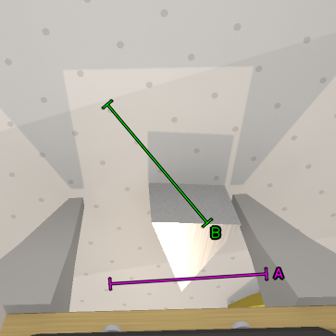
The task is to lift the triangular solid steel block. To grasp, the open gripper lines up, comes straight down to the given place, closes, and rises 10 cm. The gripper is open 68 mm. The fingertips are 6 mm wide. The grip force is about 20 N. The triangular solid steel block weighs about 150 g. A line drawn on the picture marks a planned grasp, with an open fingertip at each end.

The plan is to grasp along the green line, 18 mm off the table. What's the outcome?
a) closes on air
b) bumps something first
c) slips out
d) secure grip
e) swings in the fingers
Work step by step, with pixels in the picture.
Open fingertips: [107, 104] and [207, 222]
Way in: a finger hits the triangular solid steel block at [220, 236].
Answer: b
